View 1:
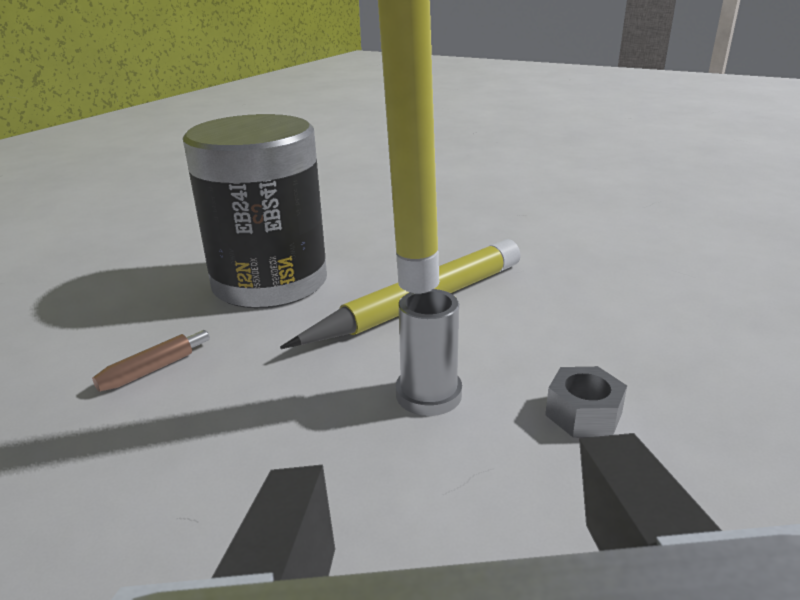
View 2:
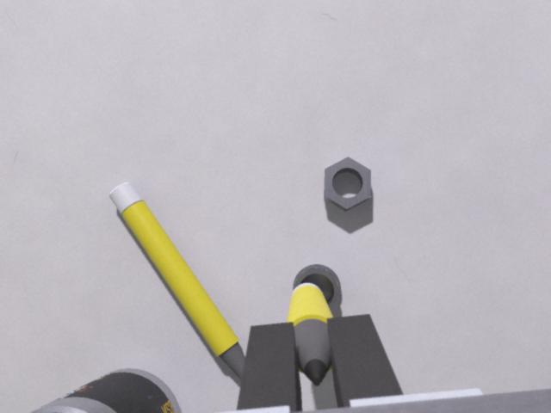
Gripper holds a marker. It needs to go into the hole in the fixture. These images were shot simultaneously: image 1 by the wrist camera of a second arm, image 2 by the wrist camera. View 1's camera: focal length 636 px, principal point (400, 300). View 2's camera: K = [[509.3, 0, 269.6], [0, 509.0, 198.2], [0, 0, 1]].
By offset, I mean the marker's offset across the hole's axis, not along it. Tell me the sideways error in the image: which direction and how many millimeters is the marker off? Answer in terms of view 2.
Left, 4 mm

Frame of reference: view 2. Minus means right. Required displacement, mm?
-4 mm

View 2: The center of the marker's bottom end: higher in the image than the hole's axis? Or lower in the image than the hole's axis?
Lower

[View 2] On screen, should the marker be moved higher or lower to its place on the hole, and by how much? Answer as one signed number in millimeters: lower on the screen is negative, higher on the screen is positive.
+3 mm

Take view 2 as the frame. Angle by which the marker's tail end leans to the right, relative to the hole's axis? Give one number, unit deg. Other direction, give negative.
2.0

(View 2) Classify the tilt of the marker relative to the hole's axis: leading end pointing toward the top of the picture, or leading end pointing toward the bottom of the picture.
Up
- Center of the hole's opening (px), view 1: (428, 302)
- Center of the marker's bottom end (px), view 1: (418, 284)
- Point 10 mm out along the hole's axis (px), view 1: (428, 278)
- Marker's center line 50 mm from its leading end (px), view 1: (411, 154)
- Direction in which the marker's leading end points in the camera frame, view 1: [0.06, 0.85, 0.52]
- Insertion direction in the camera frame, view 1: [0.02, 0.87, 0.49]
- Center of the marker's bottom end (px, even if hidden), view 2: (307, 299)
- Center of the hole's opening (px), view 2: (316, 291)
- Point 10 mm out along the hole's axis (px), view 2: (316, 292)
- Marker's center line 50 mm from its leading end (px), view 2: (309, 313)
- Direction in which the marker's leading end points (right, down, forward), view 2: [0.06, 0.09, 0.99]
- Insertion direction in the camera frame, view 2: [0.10, 0.13, 0.99]
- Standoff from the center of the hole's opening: 6 mm
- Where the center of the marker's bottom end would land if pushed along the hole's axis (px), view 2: (307, 298)
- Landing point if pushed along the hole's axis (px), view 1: (419, 297)

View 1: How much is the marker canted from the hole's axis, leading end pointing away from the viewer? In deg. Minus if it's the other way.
2.2

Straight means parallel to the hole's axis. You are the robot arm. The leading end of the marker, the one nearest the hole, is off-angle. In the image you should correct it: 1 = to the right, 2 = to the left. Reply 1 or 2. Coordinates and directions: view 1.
2
